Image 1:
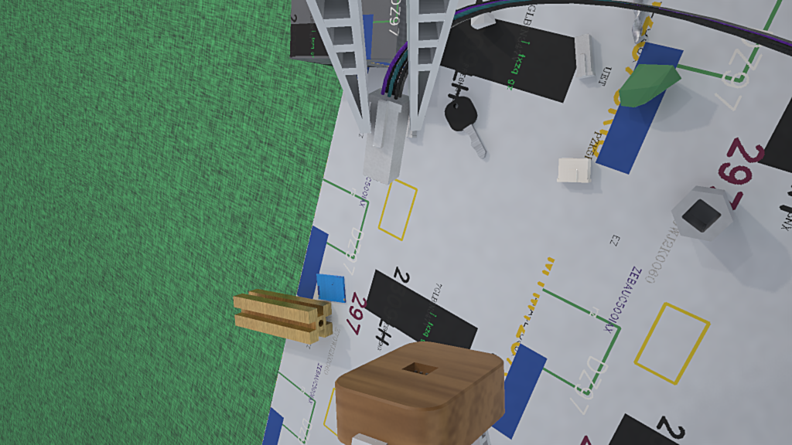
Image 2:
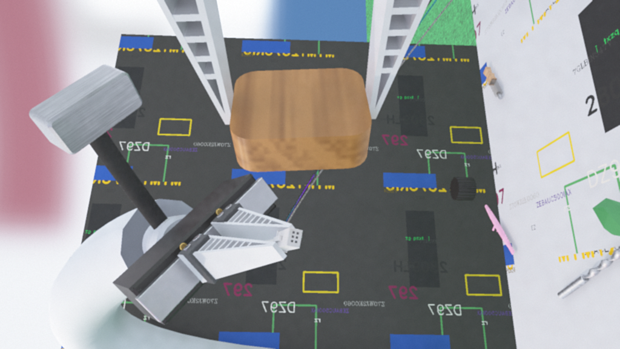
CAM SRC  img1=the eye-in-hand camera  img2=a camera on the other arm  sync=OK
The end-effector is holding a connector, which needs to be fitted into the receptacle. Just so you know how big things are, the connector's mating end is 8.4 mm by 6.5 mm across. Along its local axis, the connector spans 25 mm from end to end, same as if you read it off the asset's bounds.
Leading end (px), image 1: [380, 176]
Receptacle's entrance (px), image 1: [420, 368]
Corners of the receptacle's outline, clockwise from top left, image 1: [401, 369], [414, 362], [438, 367], [426, 375]
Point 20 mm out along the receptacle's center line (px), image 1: [417, 302]
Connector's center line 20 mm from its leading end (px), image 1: [389, 111]
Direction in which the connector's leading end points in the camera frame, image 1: [-0.14, 0.81, 0.57]
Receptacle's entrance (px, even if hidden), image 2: [301, 136]
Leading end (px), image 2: [294, 237]
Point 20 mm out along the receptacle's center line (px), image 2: [302, 171]
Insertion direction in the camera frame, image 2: [-0.01, -0.65, -0.76]
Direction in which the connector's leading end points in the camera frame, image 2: [0.31, -0.23, -0.92]
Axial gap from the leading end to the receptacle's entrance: 57 mm
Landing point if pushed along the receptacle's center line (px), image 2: [288, 152]
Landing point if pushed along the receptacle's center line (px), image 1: [388, 368]
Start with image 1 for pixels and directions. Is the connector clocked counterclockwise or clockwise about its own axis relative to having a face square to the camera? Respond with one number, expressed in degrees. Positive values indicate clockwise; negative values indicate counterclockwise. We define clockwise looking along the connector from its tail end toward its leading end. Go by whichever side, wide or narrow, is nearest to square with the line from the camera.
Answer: +27
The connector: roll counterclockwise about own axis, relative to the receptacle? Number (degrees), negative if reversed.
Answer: +9
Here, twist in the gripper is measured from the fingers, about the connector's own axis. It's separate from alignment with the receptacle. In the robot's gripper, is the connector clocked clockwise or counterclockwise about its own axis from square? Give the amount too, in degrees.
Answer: Clockwise, 32°
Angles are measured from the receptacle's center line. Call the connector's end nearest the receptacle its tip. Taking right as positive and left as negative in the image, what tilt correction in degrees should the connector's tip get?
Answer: 10°
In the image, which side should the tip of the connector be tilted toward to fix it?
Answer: Right
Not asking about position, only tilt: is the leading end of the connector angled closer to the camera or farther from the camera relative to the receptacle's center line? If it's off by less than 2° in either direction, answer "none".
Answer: Farther
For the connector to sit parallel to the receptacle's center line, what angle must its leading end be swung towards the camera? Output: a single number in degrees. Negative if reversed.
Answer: +31
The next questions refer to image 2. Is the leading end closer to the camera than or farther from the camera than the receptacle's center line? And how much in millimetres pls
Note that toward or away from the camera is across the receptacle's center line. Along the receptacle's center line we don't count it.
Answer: Closer, 8 mm
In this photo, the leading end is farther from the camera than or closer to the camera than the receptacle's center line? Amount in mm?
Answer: Closer, 8 mm
